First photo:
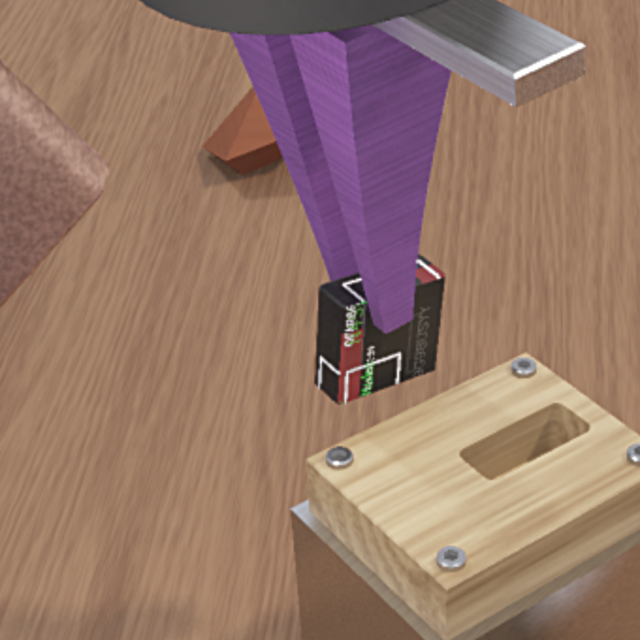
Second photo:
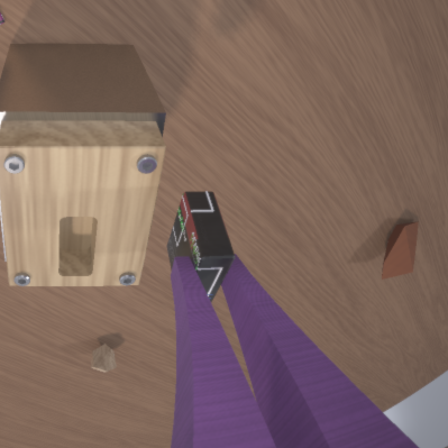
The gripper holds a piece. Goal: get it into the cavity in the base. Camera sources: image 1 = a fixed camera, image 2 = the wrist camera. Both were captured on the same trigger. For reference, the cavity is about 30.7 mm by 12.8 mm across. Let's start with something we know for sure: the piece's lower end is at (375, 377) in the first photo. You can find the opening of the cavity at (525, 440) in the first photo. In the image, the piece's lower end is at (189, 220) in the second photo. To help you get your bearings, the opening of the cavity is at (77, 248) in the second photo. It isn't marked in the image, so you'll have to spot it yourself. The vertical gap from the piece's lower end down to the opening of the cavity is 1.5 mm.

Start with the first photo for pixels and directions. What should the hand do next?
Swing the piece's rear end 5° left and 3° towards the camera, pivoting on its leading end. Move the piece 35 mm right and 21 mm towards the camera. Then slide it straight in.
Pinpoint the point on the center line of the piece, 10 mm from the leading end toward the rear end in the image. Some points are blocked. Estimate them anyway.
(378, 342)
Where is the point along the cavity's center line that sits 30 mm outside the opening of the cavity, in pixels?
(531, 332)
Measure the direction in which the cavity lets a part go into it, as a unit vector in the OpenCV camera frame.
[0.01, 0.74, 0.67]
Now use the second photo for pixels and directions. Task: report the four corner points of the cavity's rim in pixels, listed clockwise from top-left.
(59, 216), (98, 216), (92, 276), (58, 276)
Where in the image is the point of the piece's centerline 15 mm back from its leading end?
(198, 255)
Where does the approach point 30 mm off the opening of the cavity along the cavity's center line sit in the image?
(80, 318)
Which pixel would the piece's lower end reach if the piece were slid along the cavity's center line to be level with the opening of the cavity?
(188, 217)
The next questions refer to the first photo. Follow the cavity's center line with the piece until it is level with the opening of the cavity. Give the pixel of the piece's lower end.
(375, 382)
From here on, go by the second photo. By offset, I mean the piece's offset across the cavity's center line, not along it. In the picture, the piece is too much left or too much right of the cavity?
Too much right
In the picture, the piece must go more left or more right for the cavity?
More left
